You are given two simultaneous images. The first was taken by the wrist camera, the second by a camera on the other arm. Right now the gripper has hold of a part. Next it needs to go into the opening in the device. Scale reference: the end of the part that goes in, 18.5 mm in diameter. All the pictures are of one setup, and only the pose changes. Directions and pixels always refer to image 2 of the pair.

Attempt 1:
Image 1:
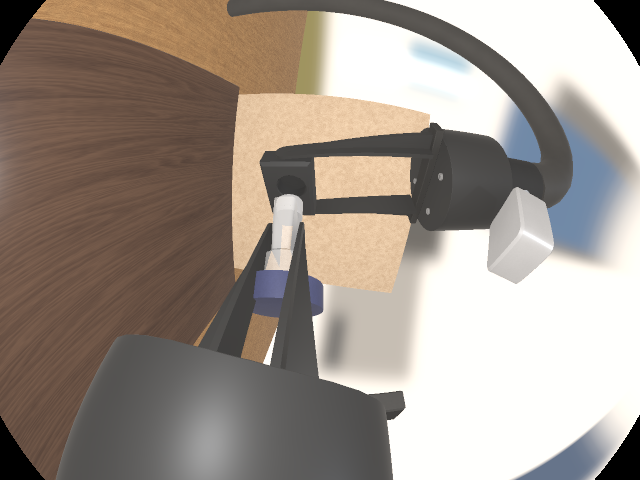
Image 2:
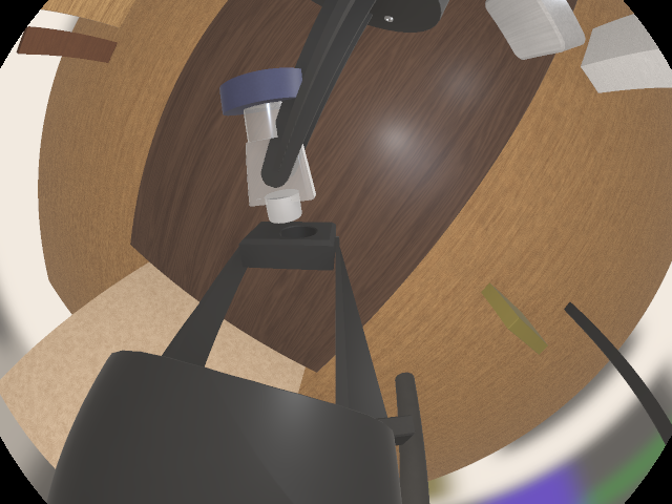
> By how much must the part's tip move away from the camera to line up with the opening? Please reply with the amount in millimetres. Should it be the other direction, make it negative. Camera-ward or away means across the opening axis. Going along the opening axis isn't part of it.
-2
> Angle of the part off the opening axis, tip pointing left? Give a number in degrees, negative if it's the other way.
-6.4
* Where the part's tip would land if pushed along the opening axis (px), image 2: [286, 230]
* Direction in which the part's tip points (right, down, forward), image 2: [0.09, 0.86, 0.50]
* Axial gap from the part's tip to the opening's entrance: 8 mm

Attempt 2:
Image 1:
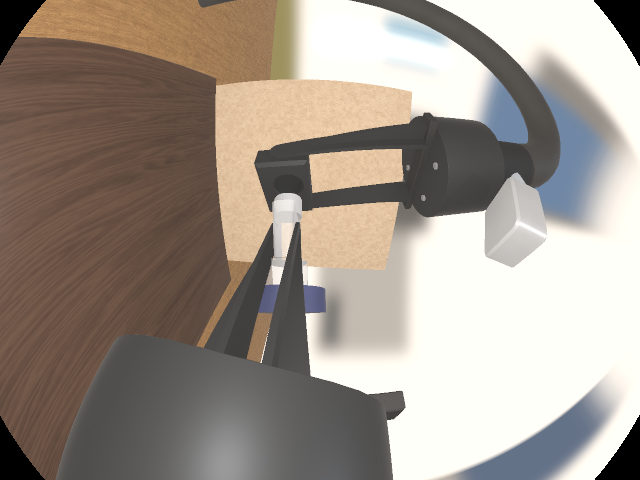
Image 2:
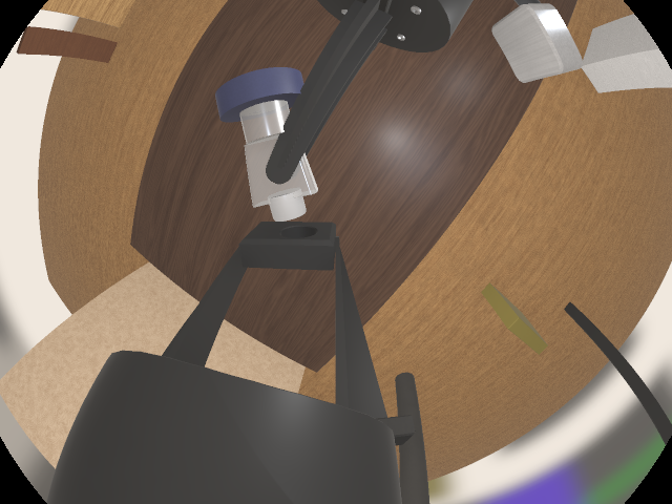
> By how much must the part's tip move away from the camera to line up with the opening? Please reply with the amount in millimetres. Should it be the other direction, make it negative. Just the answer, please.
-1
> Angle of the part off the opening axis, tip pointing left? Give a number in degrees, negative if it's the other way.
-11.9
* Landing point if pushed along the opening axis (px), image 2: [291, 231]
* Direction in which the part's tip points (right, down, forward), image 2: [0.20, 0.88, 0.42]
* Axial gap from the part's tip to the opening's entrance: 9 mm

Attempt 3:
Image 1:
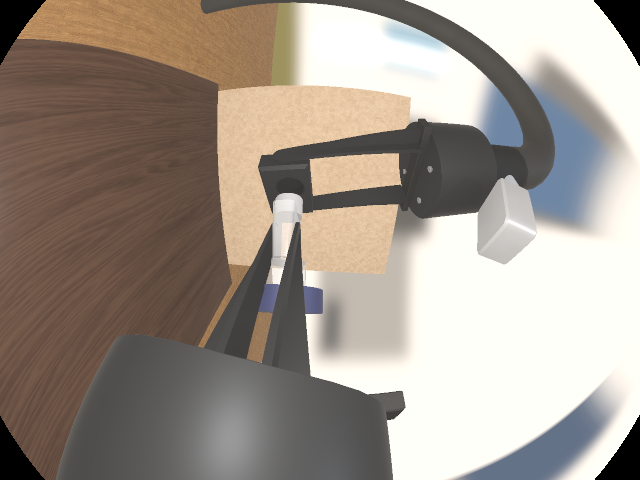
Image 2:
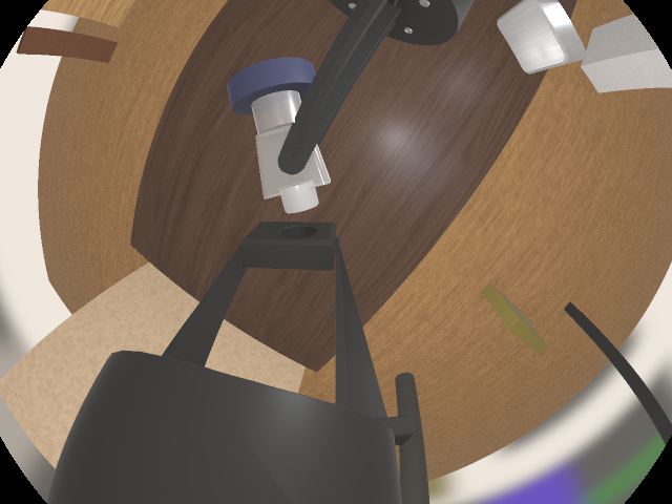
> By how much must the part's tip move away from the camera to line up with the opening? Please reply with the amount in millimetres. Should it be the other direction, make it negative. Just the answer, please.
1
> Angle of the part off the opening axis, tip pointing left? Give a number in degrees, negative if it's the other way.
-12.6
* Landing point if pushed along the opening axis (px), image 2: [303, 231]
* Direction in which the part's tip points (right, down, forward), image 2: [0.21, 0.90, 0.39]
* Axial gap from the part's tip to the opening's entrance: 13 mm
